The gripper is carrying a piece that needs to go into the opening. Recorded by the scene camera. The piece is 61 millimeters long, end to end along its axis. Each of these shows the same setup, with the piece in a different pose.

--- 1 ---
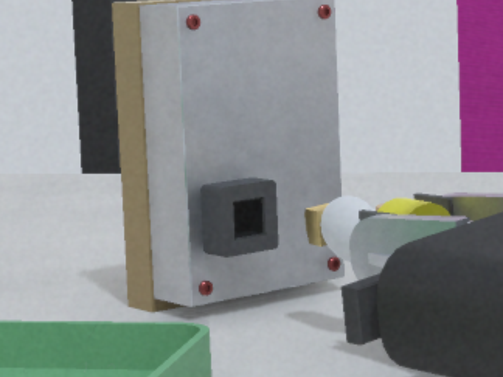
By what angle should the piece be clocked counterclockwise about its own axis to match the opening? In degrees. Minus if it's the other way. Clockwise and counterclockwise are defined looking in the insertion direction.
-5.1
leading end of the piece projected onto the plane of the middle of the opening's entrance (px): (265, 213)

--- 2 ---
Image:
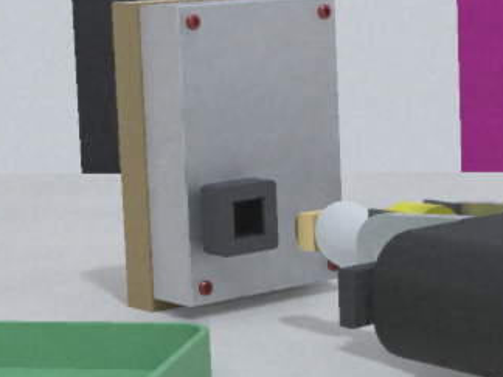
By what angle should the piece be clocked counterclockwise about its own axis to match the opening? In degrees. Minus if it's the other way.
0.0
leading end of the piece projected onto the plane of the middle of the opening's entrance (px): (249, 218)

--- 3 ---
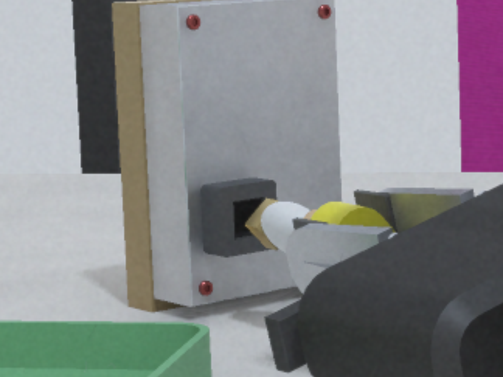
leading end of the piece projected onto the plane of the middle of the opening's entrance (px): (239, 217)

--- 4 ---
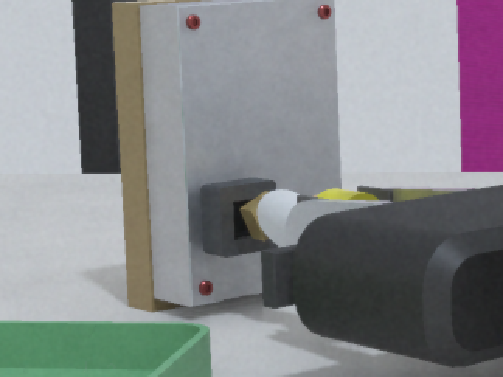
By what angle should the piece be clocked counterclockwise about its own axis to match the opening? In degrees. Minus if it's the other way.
-23.8
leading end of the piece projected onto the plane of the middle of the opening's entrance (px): (247, 212)

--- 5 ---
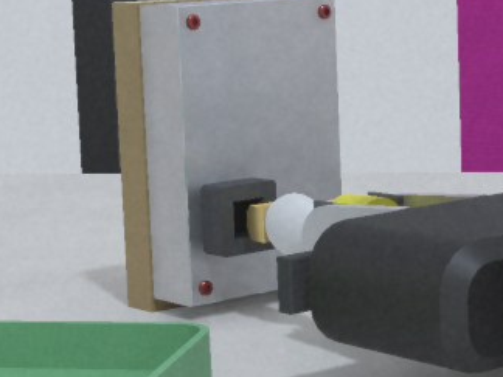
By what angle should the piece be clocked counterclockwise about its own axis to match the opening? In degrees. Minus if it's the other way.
0.0
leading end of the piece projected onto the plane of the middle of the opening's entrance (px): (249, 218)

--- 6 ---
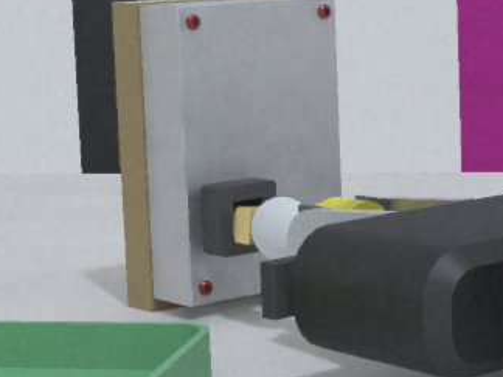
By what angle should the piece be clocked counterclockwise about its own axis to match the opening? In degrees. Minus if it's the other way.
+6.9
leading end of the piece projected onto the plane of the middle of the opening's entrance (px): (233, 221)

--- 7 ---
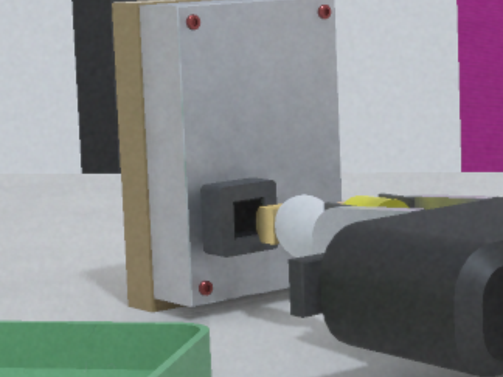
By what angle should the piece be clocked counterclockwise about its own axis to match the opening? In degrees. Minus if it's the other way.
0.0
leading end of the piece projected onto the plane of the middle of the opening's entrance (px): (249, 218)

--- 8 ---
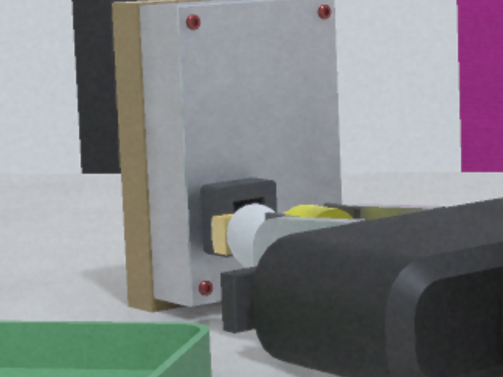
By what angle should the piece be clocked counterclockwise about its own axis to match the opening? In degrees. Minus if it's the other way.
0.0
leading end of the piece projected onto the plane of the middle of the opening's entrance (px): (200, 227)
